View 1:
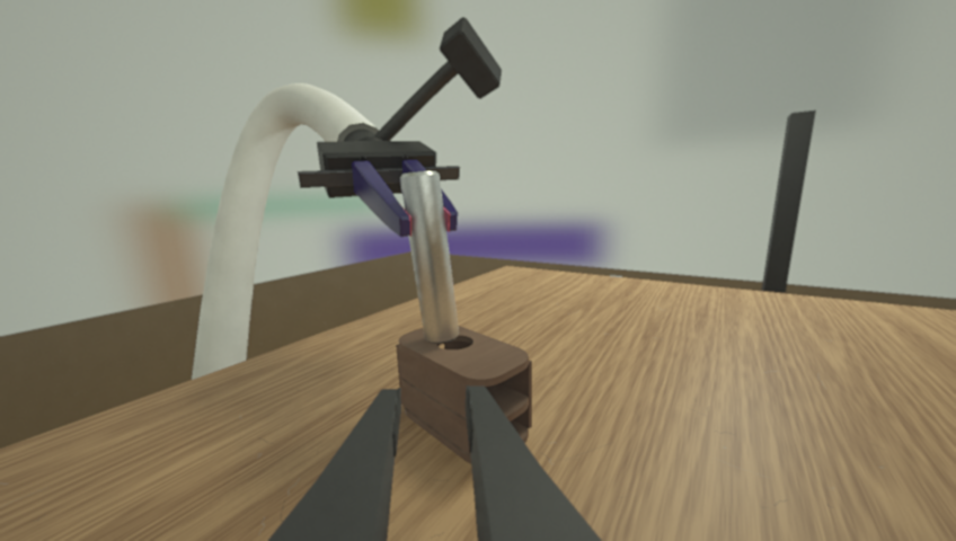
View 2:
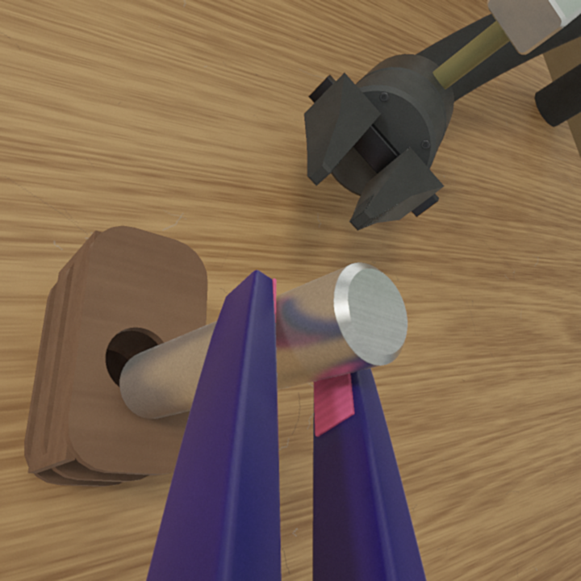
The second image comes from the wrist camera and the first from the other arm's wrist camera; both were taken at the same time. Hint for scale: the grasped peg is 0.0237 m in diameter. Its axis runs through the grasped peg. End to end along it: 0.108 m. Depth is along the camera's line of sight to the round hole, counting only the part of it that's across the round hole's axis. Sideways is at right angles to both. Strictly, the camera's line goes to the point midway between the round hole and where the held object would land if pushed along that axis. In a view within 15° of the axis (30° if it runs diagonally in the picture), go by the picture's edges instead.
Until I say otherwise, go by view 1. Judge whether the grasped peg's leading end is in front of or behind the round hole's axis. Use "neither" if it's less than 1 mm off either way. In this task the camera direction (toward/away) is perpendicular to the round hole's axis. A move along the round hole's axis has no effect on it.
behind

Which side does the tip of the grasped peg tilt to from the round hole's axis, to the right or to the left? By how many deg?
right, 4°

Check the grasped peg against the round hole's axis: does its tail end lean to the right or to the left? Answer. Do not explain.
left

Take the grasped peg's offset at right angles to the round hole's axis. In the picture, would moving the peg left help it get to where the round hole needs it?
No

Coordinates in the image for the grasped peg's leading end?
(442, 337)

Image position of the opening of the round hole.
(455, 342)

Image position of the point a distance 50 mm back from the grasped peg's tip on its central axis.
(432, 265)

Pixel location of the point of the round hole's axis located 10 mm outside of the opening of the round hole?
(454, 328)

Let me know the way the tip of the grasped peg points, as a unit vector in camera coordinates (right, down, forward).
[0.10, 0.97, 0.23]

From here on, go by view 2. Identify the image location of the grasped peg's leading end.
(148, 385)

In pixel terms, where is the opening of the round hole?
(139, 360)

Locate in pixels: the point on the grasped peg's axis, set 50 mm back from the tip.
(229, 359)

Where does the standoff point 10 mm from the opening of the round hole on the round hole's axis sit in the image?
(150, 353)

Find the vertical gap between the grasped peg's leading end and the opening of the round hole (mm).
1.9 mm

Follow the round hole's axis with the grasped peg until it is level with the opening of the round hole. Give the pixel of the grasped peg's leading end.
(146, 386)

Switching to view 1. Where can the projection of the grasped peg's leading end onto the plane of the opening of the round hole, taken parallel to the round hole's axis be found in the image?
(442, 340)
